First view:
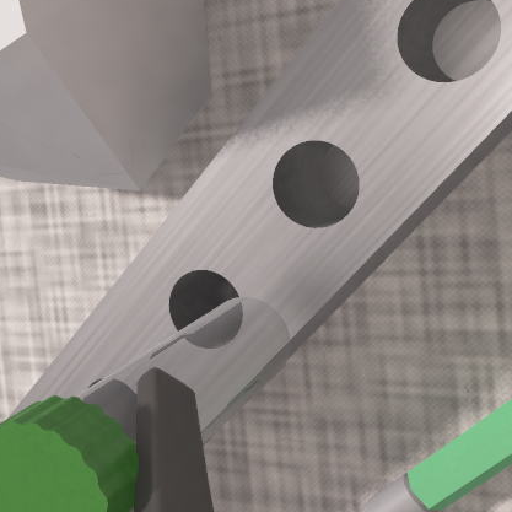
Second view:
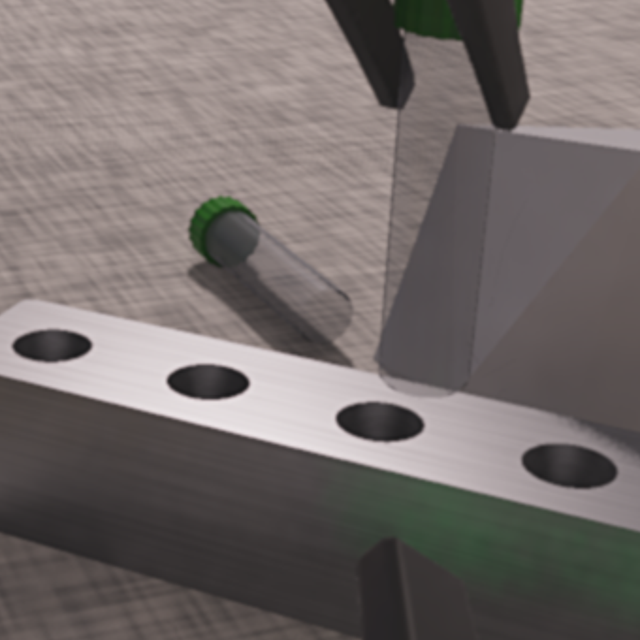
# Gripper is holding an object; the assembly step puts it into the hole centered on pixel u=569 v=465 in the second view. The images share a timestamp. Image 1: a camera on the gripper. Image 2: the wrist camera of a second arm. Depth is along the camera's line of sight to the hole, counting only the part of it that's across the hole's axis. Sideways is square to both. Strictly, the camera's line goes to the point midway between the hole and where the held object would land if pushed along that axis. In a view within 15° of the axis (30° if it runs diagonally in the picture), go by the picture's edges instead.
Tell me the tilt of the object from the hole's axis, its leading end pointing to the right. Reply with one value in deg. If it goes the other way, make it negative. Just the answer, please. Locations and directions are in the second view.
0
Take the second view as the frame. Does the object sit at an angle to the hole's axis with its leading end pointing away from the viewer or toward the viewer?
Away
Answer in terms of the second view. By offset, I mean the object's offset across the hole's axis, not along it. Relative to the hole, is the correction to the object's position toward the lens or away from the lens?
Away from the lens
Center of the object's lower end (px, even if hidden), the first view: (249, 337)
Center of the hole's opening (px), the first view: (314, 184)
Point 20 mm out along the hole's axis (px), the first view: (279, 194)
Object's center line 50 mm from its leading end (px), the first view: (128, 432)
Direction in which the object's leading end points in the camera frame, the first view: [0.51, -0.15, 0.85]
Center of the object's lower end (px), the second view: (423, 378)
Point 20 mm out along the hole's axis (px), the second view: (583, 367)
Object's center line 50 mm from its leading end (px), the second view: (448, 110)
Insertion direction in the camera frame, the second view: [-0.01, 0.90, 0.43]
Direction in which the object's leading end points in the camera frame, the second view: [0.01, 0.88, 0.47]
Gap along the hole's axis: 17.5 mm
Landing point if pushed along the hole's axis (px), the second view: (414, 464)
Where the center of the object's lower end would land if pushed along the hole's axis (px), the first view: (282, 317)
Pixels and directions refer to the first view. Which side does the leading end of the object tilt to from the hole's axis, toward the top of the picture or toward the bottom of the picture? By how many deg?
Up, 2°
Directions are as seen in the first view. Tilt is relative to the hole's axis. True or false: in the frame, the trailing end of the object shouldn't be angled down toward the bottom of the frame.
True
